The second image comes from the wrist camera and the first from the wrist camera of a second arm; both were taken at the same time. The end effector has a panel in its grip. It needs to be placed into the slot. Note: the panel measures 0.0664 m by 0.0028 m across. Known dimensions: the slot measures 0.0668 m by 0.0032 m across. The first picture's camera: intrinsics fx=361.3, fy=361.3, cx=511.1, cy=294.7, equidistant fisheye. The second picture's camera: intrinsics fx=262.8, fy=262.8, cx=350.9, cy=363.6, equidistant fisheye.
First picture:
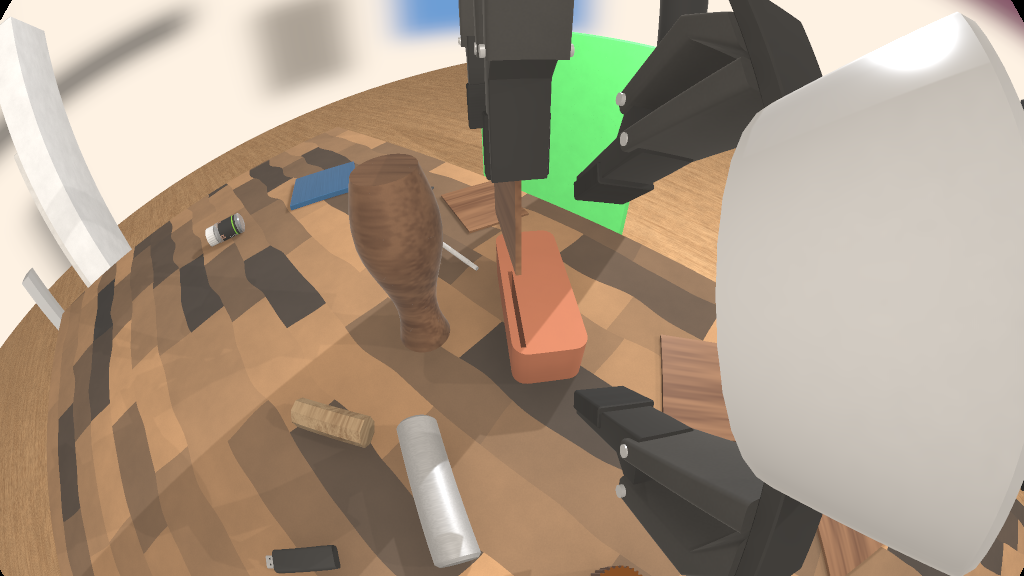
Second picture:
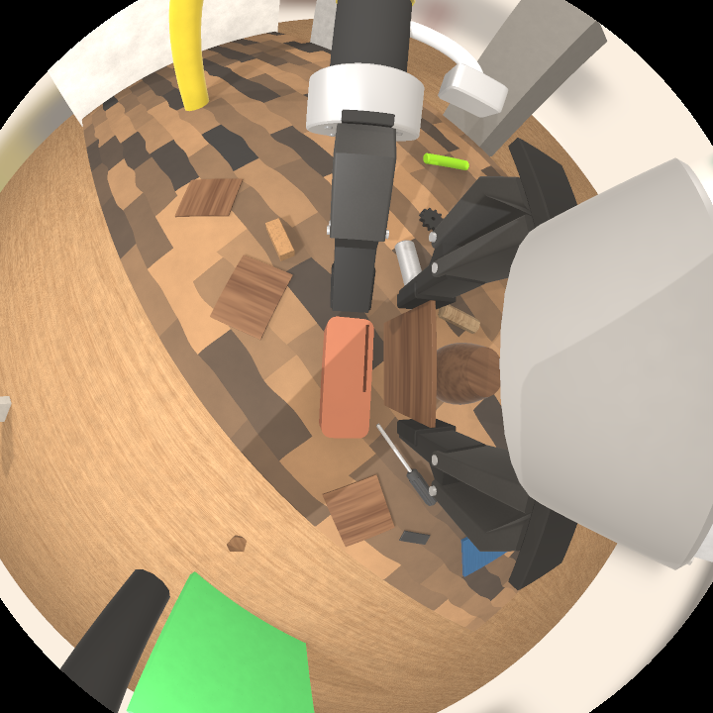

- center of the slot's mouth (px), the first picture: (516, 305)
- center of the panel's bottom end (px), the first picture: (506, 239)
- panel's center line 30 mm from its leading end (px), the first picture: (505, 192)
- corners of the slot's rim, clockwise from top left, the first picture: (507, 271), (512, 271), (526, 347), (521, 347)
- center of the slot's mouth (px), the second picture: (366, 357)
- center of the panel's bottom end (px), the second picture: (385, 364)
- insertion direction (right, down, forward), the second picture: [-0.19, 0.07, 0.98]
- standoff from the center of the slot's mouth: 48 mm
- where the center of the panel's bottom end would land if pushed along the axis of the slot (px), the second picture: (370, 367)
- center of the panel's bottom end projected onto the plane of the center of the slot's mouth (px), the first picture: (507, 296)
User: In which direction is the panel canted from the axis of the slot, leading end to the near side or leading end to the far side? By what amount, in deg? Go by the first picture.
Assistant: near side, 3.8°
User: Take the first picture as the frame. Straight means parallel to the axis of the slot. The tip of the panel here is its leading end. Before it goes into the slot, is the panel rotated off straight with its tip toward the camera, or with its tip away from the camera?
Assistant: It's rotated with its tip toward the camera.
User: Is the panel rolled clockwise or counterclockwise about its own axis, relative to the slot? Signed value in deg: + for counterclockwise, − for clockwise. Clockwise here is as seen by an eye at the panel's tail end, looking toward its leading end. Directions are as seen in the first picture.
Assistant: 3.8
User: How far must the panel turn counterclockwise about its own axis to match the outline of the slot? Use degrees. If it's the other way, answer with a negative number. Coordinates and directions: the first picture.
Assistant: -3.8
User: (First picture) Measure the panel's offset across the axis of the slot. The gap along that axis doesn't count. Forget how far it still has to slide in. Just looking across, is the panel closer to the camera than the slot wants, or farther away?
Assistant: farther away
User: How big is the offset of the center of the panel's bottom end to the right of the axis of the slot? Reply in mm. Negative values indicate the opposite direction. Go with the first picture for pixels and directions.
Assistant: -6
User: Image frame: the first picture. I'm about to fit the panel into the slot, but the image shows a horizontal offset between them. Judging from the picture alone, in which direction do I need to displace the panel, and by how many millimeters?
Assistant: Right, 6 mm.
